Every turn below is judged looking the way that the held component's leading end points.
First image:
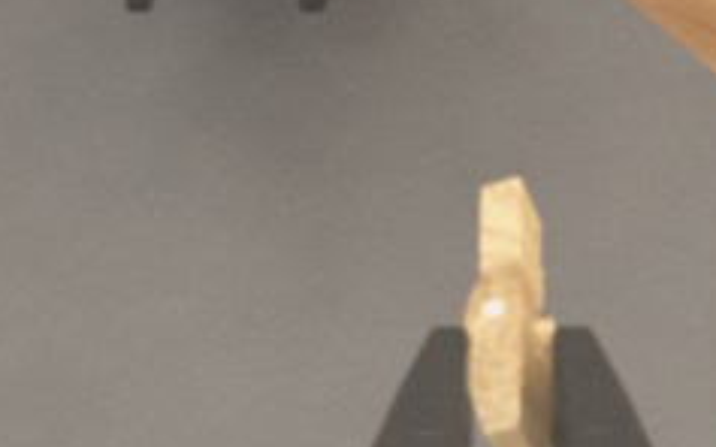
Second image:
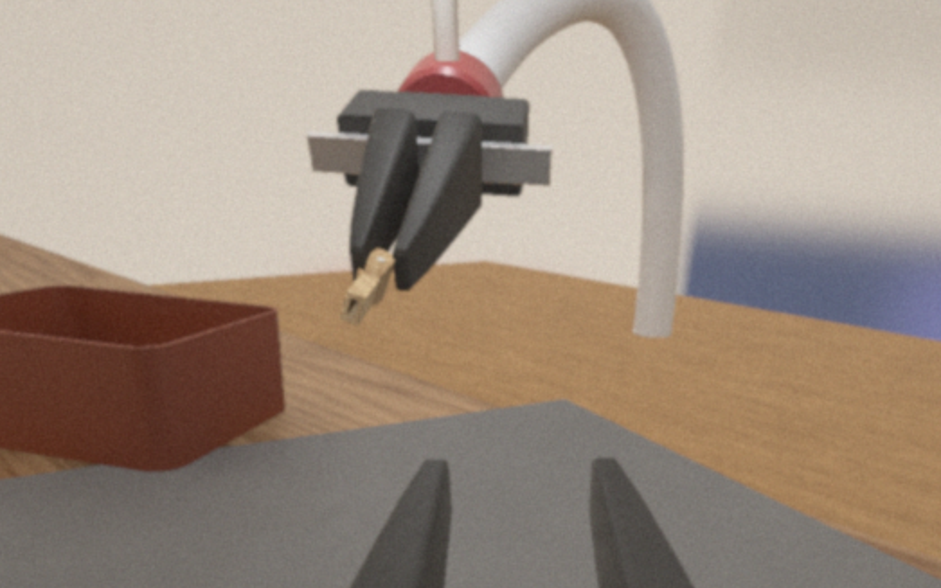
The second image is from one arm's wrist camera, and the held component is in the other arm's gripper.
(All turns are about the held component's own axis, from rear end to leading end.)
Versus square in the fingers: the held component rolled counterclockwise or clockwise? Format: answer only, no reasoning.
Counterclockwise
